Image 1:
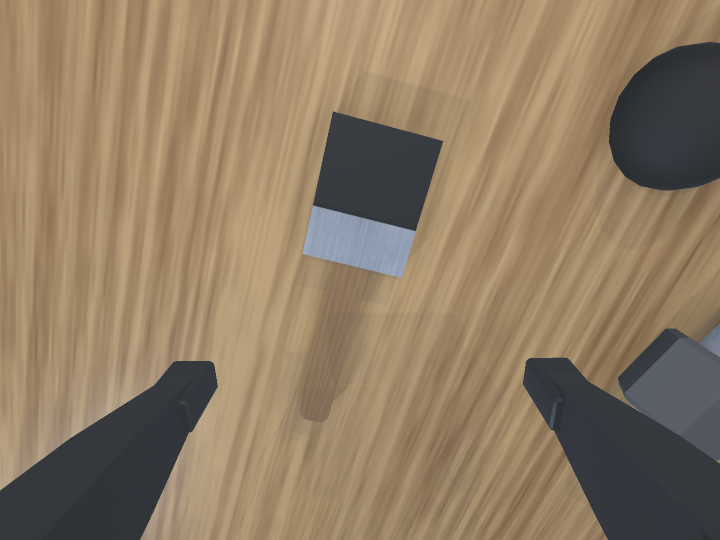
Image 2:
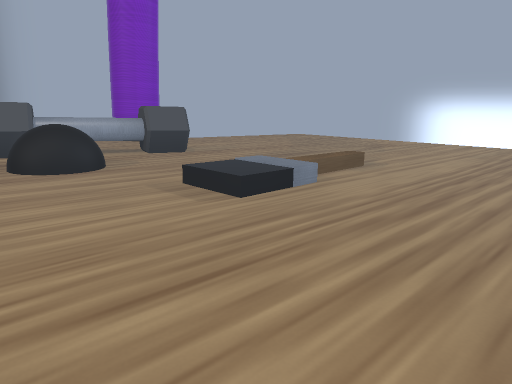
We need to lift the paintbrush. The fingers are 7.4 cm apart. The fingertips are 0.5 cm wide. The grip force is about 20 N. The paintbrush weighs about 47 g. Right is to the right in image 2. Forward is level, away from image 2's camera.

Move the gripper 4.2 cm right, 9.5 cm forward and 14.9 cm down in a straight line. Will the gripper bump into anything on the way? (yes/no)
yes
